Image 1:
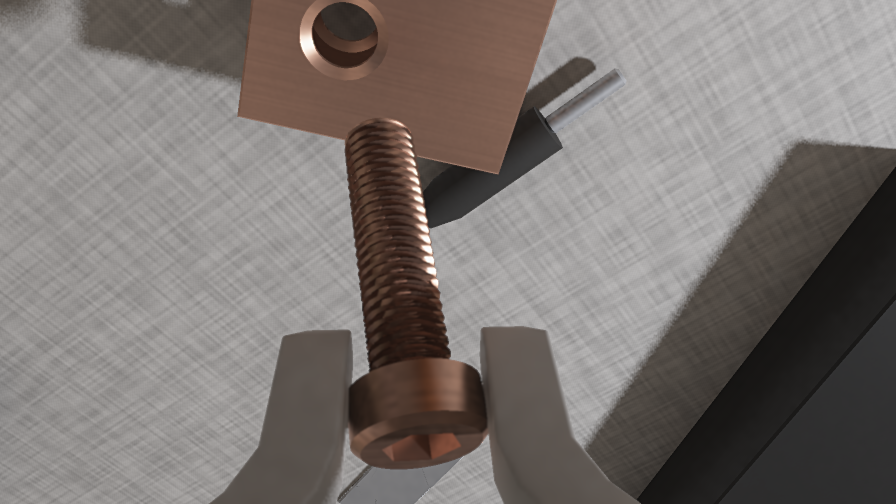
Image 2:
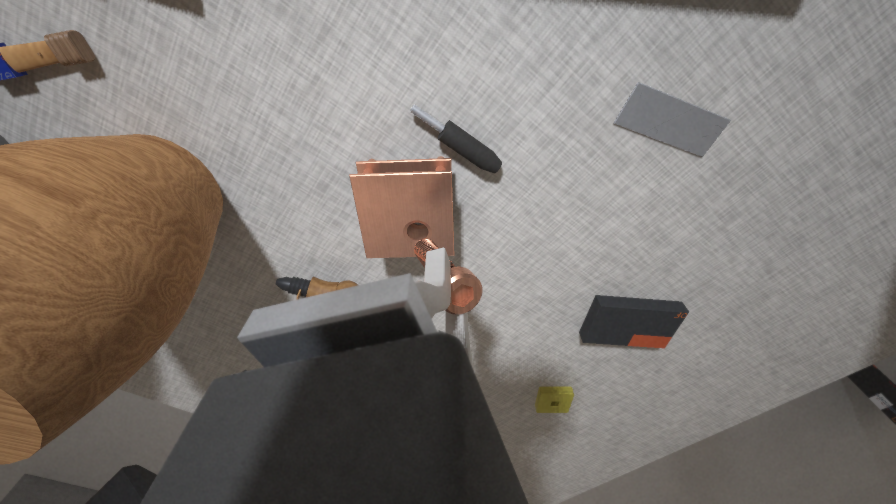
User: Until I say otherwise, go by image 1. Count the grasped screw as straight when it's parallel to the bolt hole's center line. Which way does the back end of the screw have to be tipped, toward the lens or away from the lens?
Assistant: Toward the lens

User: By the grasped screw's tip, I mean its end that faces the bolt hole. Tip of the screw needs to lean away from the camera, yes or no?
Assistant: Yes

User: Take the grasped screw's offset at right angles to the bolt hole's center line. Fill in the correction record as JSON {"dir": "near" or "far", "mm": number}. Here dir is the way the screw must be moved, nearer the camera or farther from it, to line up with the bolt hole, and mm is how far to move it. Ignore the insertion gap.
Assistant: {"dir": "near", "mm": 5.8}

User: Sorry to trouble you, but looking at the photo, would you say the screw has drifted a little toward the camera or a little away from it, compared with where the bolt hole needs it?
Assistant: away

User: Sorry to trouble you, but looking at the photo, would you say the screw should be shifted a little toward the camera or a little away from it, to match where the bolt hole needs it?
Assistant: toward

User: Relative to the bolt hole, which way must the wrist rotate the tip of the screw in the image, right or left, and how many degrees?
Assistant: Right, 11 degrees

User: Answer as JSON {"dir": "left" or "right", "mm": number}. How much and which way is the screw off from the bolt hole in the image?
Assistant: {"dir": "right", "mm": 7.3}
